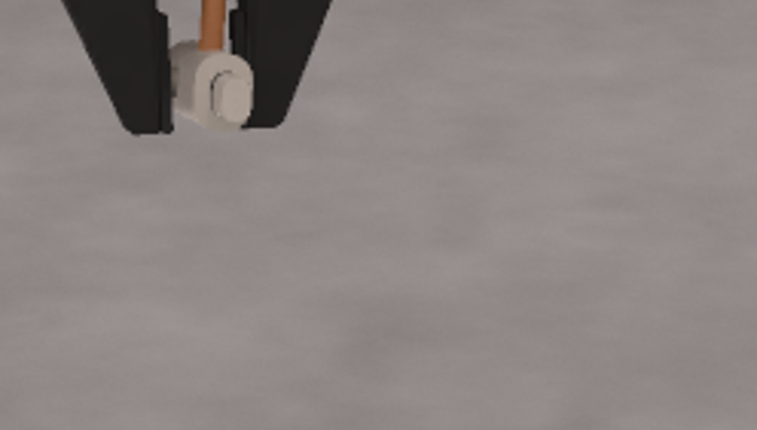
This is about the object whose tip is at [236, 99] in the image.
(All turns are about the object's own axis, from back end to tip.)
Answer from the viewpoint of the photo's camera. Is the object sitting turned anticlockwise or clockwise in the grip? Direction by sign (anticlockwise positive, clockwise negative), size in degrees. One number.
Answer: -6
